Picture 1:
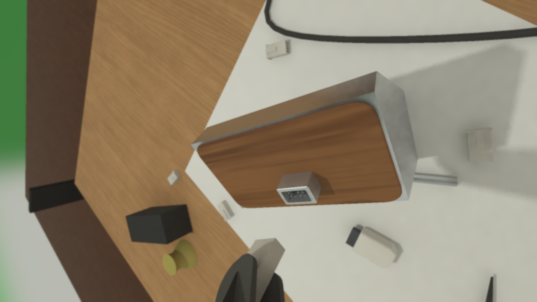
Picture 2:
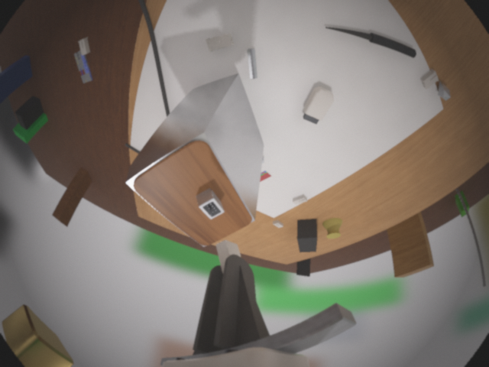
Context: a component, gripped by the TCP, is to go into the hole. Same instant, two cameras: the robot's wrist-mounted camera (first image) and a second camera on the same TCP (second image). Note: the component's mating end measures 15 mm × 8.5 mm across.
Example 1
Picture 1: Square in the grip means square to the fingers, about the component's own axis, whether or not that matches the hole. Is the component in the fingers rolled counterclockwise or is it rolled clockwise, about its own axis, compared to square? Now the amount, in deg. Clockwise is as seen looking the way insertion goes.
8° clockwise
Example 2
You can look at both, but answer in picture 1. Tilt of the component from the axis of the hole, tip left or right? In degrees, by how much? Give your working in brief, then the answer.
Tip at [270, 244]
10 mm back along its center line: [260, 262]
If it were straight, that would be at [262, 264]
The difference has a component of 2.9 px left
At about 2.23 px/mm, that's 2.9 / 2.23 = 1.3 mm
Its back end leans asin(1.3 / 10) = 7° that way, so its tip points right
=> 7° right
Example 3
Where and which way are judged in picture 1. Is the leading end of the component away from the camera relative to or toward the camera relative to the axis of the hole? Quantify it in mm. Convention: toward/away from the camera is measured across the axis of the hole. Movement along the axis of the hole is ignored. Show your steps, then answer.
Picture 1: tip at [270, 244], hole at [296, 196]
Picture 2: tip at [226, 244], hole at [212, 209]
Let g be the gap along the axis, d the offset away from picture 1's camera, and s the offset to the right in picture 1
s ≈ -3.9 mm
In picture 1 it looks 25.8 mm out along the axis: 0.8 g + 0.6 d + 0.01 s = 25.8
In picture 2 it looks 1.5 mm across the axis (right is positive): 0.92 d + 0.4 s = 1.5
Solving: g = 29.8 mm, d = 3.3 mm
=> 3.3 mm away
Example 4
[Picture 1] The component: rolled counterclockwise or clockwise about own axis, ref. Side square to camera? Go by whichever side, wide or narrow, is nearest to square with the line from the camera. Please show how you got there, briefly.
Across its tip, its midline runs from [264, 238] to [275, 250]
Square to the camera, that would run from [262, 239] to [277, 249]
So it's rolled about 33° clockwise
=> Clockwise
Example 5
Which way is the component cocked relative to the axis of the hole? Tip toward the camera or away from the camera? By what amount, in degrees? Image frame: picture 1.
3° away
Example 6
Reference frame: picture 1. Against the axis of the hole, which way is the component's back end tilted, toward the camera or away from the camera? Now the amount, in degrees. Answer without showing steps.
3° toward
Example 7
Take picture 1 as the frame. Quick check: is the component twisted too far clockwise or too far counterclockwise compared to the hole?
counterclockwise
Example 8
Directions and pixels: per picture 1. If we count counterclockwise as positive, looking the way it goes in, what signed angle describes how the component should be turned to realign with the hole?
-13°
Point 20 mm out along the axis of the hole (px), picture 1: [285, 227]
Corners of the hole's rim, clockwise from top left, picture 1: [280, 191], [305, 189], [312, 201], [287, 202]
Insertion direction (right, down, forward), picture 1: [0.35, -0.63, 0.69]
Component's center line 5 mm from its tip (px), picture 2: [228, 250]
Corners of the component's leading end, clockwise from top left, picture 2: [215, 244], [225, 239], [237, 244], [228, 248]
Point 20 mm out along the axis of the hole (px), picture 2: [219, 230]
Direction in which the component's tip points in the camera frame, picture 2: [-0.28, -0.71, 0.64]
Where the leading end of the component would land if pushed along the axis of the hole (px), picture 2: [215, 212]
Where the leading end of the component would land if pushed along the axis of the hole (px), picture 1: [288, 197]
